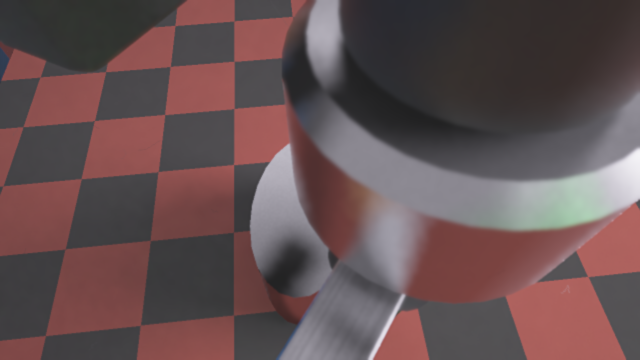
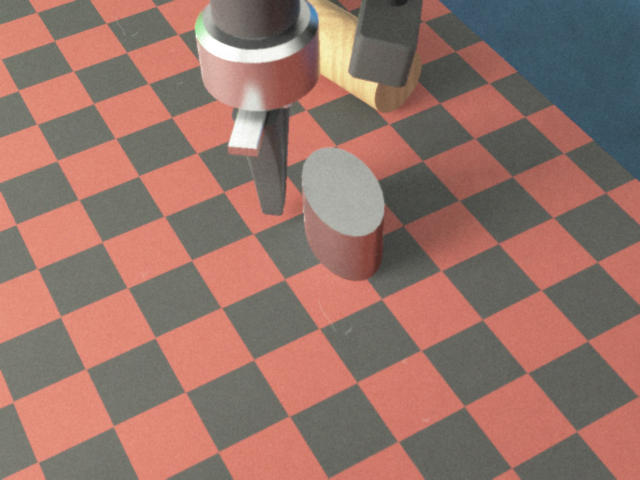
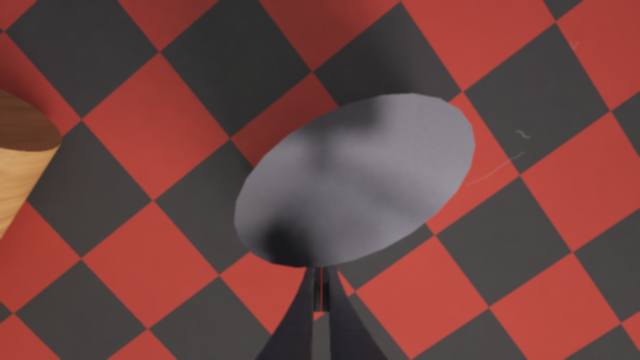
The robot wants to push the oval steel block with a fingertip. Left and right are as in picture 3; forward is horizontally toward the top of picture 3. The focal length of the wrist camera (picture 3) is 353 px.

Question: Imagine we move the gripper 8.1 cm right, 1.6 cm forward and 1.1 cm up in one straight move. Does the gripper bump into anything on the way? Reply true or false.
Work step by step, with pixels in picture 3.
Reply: Path of the gripper's tip: [321, 277] to [570, 245]
Height above the table: 0.8 cm to 1.9 cm
Nothing is in the way.
Answer: false

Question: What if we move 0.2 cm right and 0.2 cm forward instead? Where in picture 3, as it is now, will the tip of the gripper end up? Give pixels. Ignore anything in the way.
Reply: [325, 271]

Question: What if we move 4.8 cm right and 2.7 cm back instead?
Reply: [447, 345]
